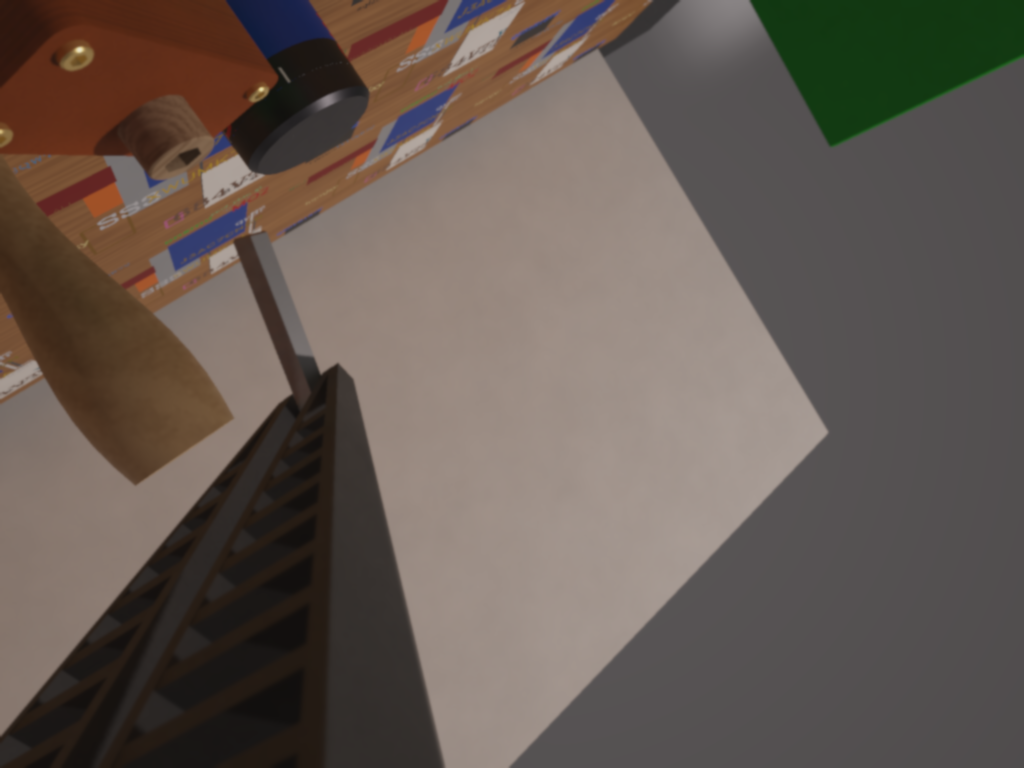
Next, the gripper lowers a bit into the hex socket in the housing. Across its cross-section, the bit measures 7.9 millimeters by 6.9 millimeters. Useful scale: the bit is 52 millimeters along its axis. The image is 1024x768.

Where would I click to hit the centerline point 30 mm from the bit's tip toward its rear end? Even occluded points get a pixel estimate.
(301,370)
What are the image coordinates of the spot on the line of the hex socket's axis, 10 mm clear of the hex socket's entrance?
(215,202)
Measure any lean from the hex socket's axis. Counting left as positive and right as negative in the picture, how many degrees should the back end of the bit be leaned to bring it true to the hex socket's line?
-16°
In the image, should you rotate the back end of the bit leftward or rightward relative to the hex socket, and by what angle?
Rightward, 16°
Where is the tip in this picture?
(248,234)
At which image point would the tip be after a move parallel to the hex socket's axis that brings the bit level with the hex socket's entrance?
(190,156)
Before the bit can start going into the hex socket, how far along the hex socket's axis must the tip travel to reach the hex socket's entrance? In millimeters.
18.7 mm
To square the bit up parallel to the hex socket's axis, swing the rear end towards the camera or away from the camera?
Towards
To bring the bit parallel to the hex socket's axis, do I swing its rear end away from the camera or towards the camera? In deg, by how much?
Towards, 9°
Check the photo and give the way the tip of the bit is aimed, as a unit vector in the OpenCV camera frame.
[-0.28, -0.92, -0.27]
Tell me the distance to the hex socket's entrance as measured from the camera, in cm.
15.9 cm
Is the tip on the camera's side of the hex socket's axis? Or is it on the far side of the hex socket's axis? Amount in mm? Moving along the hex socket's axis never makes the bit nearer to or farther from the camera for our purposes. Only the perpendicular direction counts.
Far side, 0.3 mm
